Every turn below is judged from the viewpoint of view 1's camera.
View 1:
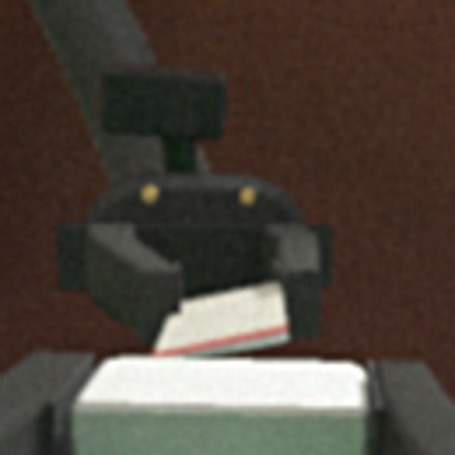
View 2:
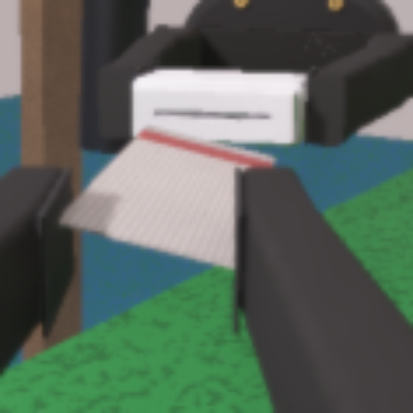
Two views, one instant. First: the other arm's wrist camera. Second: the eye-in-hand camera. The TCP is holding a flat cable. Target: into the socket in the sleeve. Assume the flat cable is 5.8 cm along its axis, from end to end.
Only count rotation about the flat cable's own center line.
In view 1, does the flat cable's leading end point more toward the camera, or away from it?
Toward
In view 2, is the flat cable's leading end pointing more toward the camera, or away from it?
Away
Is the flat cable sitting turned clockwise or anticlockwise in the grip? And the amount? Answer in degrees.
13 degrees anticlockwise
